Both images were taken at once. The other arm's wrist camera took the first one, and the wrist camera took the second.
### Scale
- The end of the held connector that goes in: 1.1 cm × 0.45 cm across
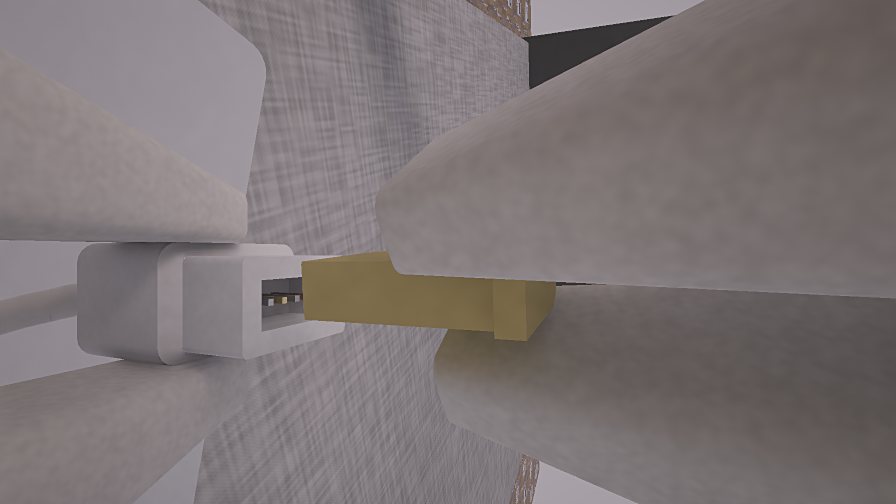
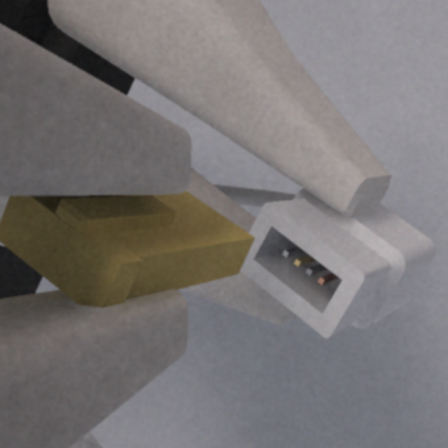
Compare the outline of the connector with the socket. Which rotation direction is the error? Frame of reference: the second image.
Counterclockwise

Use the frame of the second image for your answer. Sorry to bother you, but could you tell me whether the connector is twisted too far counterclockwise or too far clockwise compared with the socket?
Counterclockwise

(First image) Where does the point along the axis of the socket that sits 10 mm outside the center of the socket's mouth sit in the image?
(379, 303)

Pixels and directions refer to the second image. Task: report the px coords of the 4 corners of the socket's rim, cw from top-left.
(271, 225), (342, 280), (322, 313), (253, 259)

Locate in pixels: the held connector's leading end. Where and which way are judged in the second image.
(210, 229)

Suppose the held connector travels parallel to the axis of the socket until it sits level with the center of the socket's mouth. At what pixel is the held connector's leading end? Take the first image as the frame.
(254, 278)

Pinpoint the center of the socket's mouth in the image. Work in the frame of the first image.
(301, 299)

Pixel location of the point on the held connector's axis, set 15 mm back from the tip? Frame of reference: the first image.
(509, 284)

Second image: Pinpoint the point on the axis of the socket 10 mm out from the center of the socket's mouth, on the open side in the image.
(245, 285)

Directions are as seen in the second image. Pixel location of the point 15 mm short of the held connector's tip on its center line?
(84, 246)

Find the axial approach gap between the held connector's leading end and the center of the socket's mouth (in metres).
0.010 m

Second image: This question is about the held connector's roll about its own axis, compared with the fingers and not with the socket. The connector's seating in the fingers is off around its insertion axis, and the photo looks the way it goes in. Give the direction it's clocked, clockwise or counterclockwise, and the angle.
clockwise, 27.9°

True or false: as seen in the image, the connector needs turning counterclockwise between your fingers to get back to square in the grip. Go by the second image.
True

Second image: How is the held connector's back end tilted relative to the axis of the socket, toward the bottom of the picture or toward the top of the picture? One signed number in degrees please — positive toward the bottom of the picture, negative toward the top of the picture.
-1.0

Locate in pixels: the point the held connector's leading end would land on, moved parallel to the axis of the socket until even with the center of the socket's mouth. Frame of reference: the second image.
(267, 220)

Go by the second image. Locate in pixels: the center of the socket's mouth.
(296, 269)

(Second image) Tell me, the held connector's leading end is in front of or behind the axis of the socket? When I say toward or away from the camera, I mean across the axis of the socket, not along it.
behind

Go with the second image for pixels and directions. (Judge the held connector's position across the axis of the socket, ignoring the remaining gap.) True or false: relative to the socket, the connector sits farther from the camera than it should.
True

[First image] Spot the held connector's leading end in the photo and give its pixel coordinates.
(343, 281)

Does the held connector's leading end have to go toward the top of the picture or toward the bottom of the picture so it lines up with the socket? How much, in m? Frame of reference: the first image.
down, 0.002 m

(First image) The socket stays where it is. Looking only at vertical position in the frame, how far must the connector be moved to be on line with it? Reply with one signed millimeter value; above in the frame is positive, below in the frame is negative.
-2 mm
